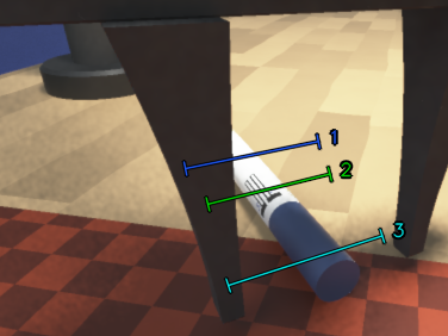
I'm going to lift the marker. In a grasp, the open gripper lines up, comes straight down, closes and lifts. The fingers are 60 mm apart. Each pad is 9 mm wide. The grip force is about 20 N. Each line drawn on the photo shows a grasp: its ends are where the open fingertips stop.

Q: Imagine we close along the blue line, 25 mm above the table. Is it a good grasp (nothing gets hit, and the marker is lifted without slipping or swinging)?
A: No.
